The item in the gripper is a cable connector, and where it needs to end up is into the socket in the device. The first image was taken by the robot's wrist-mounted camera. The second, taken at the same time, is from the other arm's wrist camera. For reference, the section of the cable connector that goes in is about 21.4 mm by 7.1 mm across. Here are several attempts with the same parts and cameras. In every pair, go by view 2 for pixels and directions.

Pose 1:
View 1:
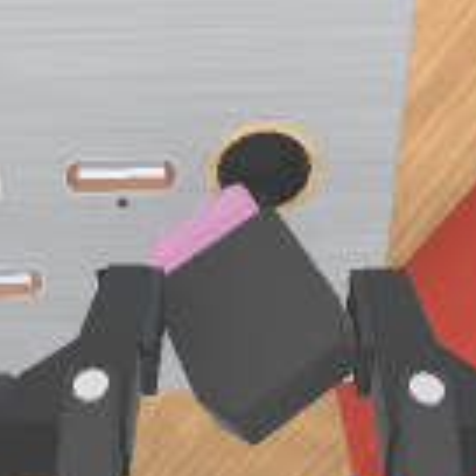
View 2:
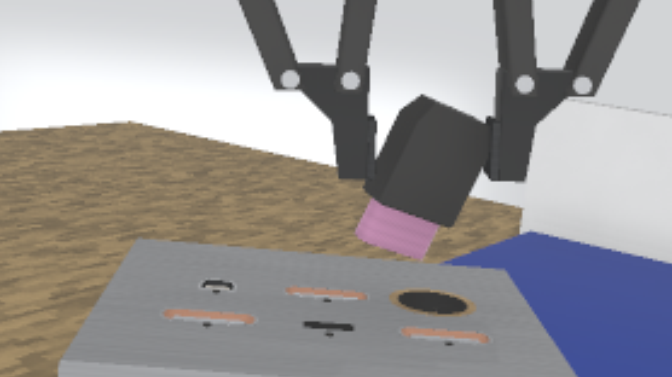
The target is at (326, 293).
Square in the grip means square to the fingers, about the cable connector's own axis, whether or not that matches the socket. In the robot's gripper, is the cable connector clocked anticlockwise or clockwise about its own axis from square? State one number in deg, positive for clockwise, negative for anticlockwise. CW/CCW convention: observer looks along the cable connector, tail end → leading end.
-25
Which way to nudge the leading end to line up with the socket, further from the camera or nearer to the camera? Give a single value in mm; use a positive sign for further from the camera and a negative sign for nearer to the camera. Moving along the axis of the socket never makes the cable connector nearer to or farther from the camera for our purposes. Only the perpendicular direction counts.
-0.7
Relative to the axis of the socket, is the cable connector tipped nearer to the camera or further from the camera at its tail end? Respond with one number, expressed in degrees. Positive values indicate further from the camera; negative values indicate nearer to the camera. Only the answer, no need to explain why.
1
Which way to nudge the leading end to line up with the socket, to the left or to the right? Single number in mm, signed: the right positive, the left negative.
-15.1
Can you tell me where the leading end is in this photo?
(388, 246)

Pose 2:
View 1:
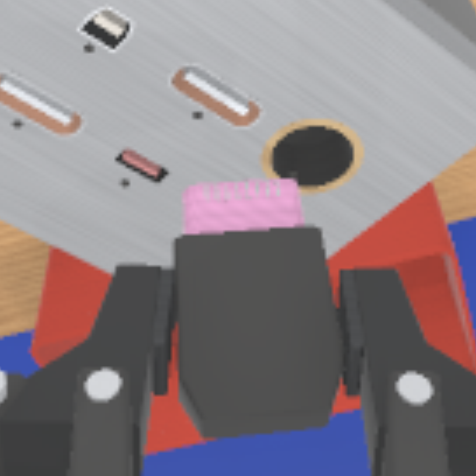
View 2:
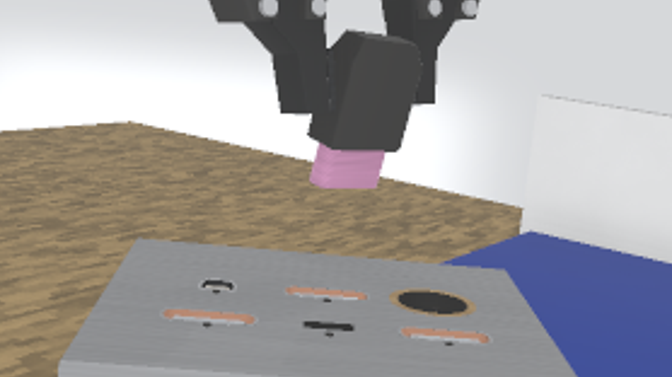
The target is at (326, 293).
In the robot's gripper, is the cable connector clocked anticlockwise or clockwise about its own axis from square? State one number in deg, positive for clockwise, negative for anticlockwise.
1
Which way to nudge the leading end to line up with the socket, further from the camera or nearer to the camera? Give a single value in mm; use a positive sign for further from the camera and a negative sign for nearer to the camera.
-4.0
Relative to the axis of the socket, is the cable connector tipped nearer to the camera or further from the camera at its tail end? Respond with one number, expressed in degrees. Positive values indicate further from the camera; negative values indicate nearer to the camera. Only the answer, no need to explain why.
-4
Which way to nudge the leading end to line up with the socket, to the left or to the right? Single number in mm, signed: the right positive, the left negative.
-1.5
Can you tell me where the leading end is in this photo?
(343, 184)

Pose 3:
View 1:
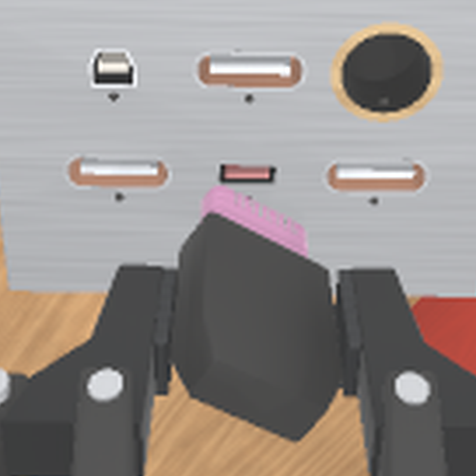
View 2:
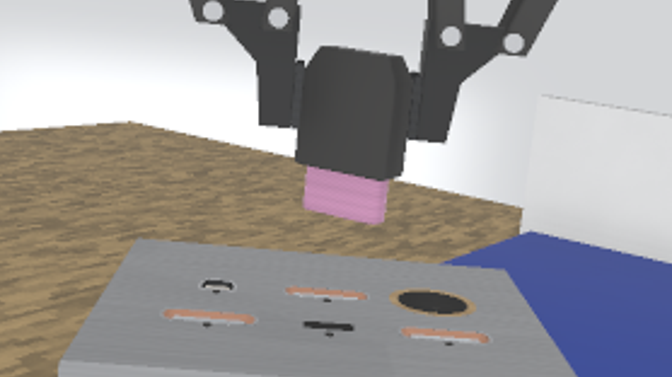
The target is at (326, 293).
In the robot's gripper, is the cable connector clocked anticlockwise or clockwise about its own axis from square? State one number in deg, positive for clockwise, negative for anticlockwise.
31
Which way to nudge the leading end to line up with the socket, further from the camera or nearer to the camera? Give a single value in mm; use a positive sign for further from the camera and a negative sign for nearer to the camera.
17.1
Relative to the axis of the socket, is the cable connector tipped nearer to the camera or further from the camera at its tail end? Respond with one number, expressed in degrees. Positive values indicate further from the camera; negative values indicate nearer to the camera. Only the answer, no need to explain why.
0
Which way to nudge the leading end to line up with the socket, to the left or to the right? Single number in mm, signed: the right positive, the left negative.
-2.1
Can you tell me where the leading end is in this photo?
(342, 214)

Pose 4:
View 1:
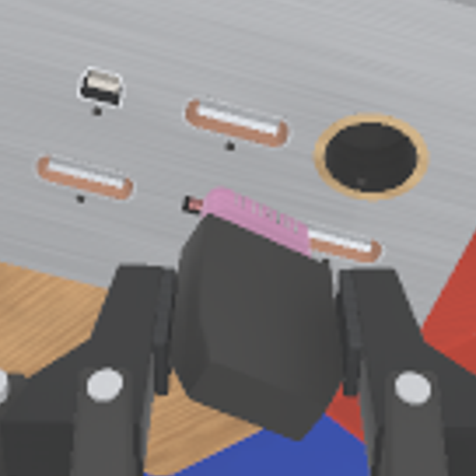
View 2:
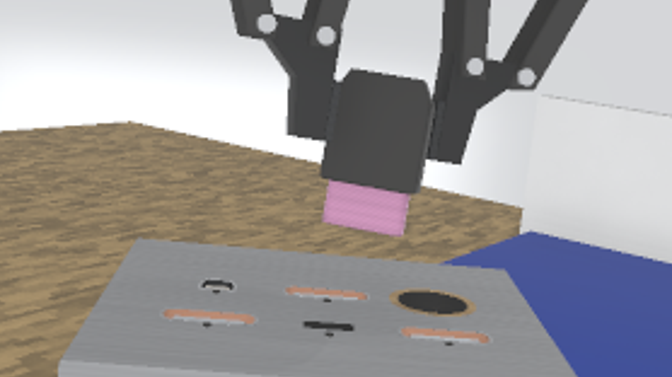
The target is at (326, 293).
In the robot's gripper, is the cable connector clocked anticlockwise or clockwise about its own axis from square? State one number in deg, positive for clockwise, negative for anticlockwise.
28
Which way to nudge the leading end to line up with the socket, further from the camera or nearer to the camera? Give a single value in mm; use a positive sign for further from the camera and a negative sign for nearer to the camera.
4.1
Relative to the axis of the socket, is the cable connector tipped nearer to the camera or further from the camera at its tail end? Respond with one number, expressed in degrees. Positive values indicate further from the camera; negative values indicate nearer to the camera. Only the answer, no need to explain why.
8
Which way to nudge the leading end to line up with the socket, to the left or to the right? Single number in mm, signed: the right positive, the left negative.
-7.6
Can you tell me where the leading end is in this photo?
(362, 228)

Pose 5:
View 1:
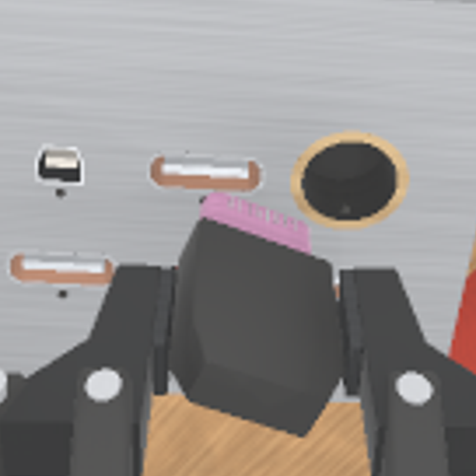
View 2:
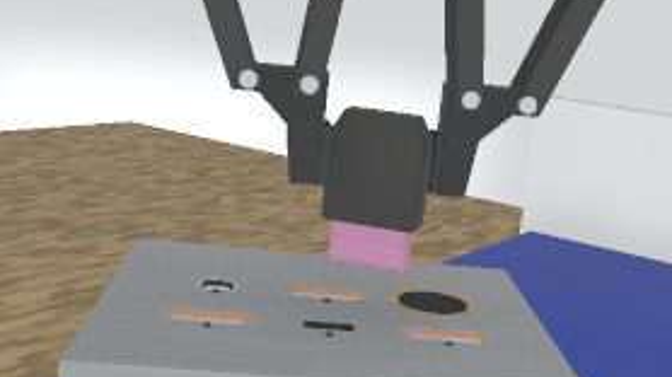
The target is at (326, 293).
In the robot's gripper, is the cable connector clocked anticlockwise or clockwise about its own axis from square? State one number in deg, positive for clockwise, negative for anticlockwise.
23
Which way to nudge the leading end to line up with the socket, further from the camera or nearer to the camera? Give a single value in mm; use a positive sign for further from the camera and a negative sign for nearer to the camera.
2.0
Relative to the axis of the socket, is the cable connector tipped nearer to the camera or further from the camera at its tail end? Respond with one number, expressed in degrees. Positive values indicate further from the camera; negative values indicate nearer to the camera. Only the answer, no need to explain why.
1
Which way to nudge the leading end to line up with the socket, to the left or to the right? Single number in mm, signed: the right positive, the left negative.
-10.2
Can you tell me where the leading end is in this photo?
(368, 263)
